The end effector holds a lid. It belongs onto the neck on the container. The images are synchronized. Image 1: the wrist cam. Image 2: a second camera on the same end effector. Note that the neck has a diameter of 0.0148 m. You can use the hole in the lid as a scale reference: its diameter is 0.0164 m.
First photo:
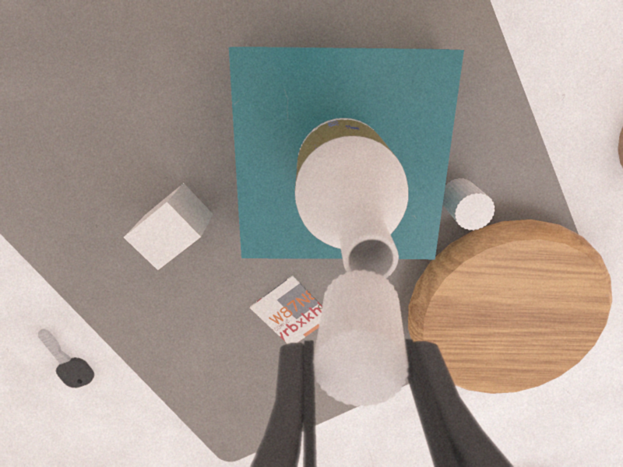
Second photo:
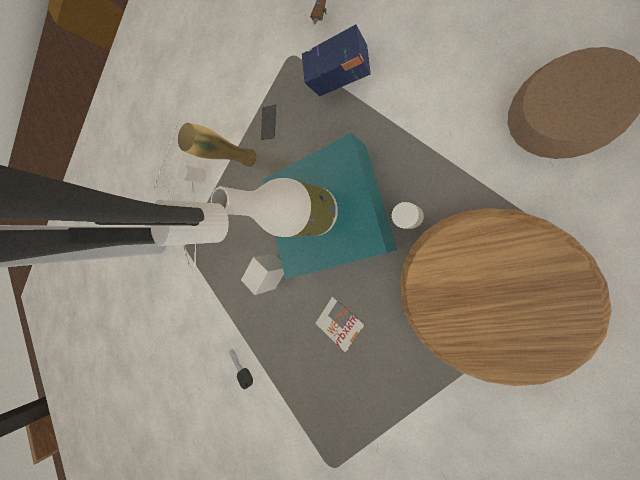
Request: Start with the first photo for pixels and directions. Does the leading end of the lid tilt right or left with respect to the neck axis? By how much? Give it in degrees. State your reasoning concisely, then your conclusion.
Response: Leading end at (360, 303)
20 mm back along its center line: (360, 348)
If it were straight, that would be at (370, 350)
The difference has a component of 9.8 px left
At about 4.3 px/mm, that's 9.8 / 4.3 = 2.3 mm
Its rear end leans asin(2.3 / 20) = 7° that way, so its leading end points right
Answer: 7° right

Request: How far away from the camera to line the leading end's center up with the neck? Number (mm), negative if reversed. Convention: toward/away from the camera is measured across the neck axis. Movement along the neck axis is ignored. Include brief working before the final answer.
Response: The first photo: leading end at (360, 303), neck at (370, 259)
The second photo: leading end at (217, 222), neck at (219, 200)
Let g be the gap along the axis, d the offset away from the first photo's camera, and s the offset to the right in the first photo
s ≈ -5.5 mm
In the first photo it looks 10.7 mm out along the axis: 0.47 g + 0.88 d + 0.04 s = 10.7
In the second photo it looks -0.1 mm out along the axis: 0.79 g - 0.4 d - 0.47 s = -0.1
Solving: g = 2.3 mm, d = 11.2 mm
Answer: -11.2

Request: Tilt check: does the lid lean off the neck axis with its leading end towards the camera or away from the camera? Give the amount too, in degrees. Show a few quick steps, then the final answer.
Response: Leading end at (360, 303)
20 mm back along its center line: (360, 348)
If it were straight, that would be at (370, 350)
The difference has a component of 3.9 px towards the camera
At about 3.47 px/mm, that's 3.9 / 3.47 = 1.1 mm
Its rear end leans asin(1.1 / 20) = 3° that way, so its leading end points away from the camera
Answer: 3° away

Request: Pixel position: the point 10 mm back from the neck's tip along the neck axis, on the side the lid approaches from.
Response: (376, 278)

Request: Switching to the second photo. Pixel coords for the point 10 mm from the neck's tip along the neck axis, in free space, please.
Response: (202, 198)

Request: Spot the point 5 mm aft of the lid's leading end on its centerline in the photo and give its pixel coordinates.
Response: (208, 222)

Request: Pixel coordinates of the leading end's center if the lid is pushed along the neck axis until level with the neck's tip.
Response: (221, 223)

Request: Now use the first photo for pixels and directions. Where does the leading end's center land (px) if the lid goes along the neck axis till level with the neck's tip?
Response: (360, 298)
